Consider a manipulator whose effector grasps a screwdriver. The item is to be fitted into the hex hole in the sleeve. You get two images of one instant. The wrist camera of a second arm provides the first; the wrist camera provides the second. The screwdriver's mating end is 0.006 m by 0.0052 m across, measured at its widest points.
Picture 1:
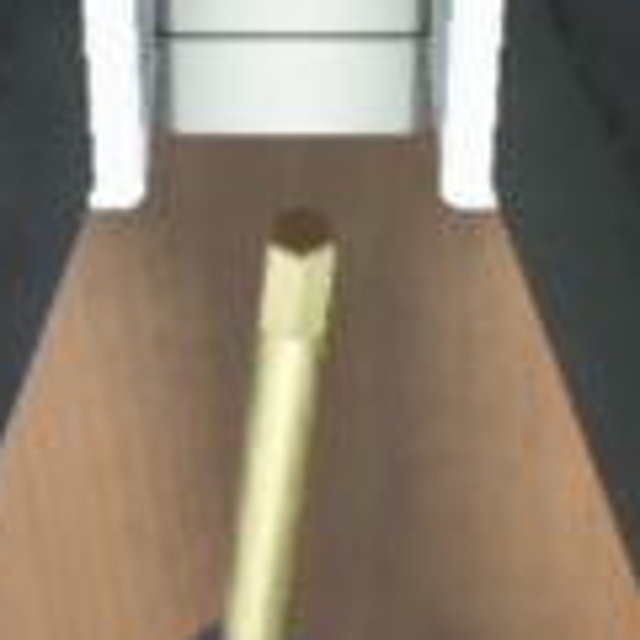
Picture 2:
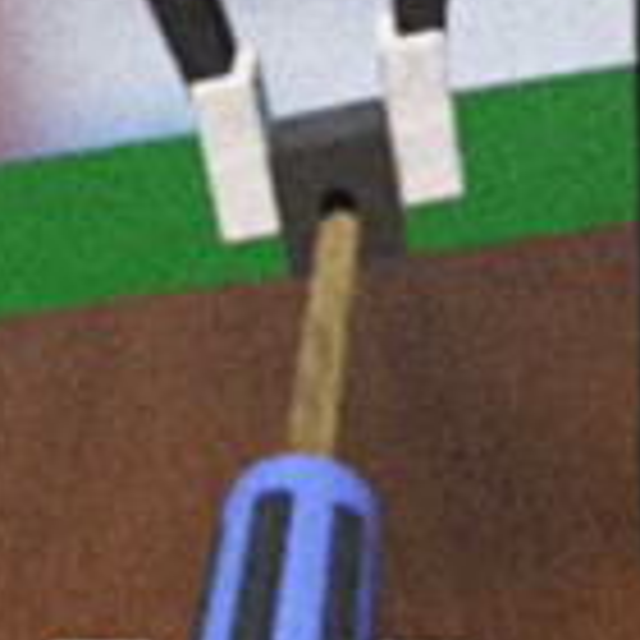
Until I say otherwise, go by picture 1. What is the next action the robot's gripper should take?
Tilt the screwdriver's back end 5° right and 7° towards the camera, pivoting on its tip. Twist it 3° counterclockwise, as seen from its back end. Shift the screwdriver 0.8 mm left and 1.5 mm away from the camera. Then guide it straight in.
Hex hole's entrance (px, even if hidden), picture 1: [293, 46]
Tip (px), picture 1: [302, 230]
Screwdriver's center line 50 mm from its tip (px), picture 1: [258, 577]
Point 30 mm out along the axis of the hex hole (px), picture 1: [293, 334]
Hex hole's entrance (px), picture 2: [338, 206]
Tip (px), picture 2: [341, 228]
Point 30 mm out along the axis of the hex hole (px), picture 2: [337, 268]
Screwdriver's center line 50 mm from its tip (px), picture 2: [316, 410]
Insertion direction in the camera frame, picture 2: [0.08, -0.53, 0.85]
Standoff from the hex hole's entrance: 17.1 mm
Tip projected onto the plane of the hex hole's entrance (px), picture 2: [341, 196]
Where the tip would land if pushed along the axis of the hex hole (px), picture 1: [302, 58]
